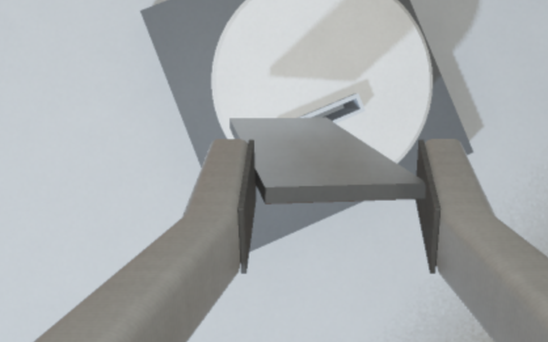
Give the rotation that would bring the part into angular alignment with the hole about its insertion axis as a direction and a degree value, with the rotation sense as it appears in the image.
anticlockwise 22 deg
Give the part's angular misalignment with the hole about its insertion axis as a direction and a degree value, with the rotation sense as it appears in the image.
clockwise 22 deg
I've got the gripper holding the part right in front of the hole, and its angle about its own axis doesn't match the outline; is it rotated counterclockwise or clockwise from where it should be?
It's rotated 22° clockwise from where it should be.
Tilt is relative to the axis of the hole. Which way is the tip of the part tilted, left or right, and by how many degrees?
Left, 4 degrees
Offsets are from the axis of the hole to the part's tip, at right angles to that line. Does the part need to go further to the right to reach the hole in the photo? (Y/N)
Y
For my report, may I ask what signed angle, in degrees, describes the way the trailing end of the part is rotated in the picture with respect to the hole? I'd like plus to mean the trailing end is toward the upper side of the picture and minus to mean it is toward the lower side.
-6°
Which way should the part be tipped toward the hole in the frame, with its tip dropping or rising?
dropping
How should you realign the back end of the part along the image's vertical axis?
Tilt it up
